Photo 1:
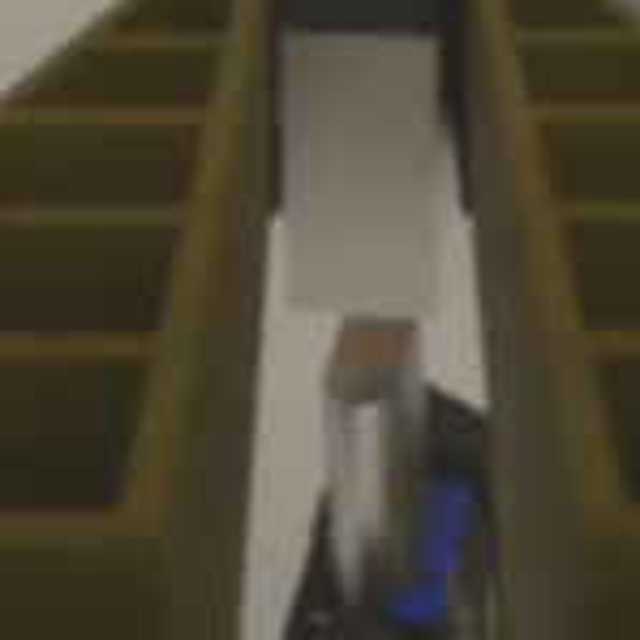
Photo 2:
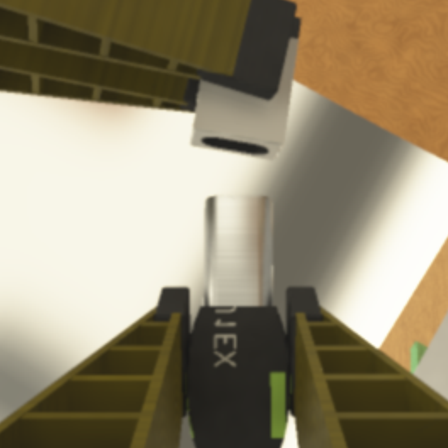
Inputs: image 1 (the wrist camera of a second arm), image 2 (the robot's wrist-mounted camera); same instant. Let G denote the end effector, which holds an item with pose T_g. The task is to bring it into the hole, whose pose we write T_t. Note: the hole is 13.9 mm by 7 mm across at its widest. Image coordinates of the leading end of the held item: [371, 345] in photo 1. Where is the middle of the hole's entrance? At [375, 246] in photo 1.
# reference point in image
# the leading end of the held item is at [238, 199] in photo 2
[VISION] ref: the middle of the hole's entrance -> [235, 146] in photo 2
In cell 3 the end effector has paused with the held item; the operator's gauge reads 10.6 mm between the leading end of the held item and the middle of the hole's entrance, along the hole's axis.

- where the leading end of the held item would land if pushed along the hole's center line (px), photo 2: [245, 148]
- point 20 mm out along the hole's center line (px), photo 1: [378, 465]
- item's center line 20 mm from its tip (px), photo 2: [238, 299]

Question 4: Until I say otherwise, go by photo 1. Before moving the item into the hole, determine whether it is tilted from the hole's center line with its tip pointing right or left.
left

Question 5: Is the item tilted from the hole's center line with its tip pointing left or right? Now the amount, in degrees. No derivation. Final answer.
2° left
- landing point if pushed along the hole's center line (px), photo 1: [369, 229]

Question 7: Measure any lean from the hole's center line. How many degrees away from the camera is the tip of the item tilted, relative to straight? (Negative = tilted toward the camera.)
-8°

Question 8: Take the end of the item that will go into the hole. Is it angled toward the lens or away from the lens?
Toward the lens
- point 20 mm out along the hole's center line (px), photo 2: [220, 242]

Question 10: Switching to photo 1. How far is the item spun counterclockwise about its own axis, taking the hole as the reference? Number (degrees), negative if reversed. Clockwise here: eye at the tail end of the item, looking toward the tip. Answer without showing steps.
7

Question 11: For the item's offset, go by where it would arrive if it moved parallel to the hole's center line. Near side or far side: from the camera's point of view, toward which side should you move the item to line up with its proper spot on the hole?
Near side

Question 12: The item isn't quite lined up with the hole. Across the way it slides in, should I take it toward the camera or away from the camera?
toward
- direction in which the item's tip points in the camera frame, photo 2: [0.00, -0.97, 0.25]
